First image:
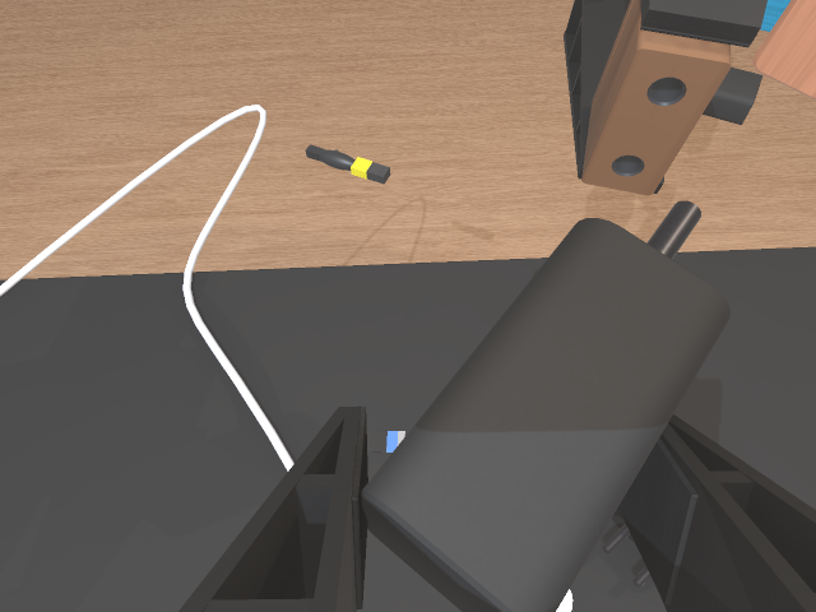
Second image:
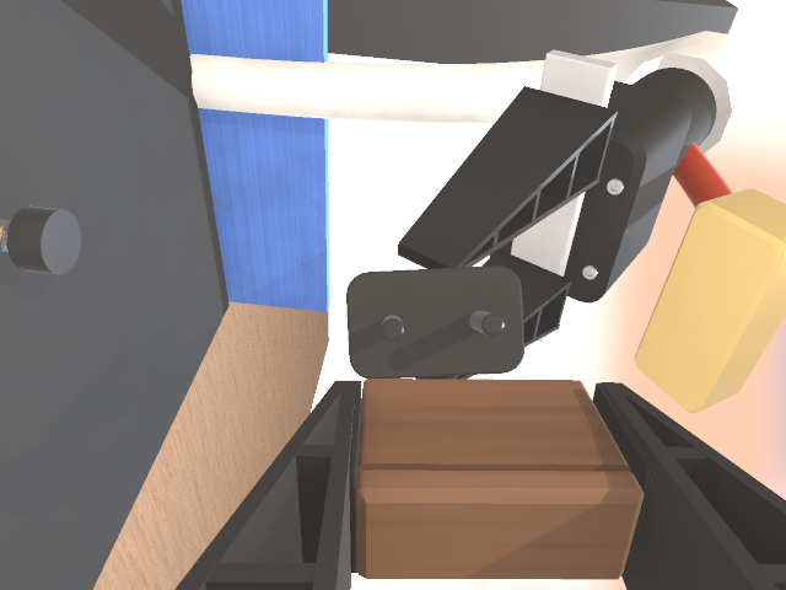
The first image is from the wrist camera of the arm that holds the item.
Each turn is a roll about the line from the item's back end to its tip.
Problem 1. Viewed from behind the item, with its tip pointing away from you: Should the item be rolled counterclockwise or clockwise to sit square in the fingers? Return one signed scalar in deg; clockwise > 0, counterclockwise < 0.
-4
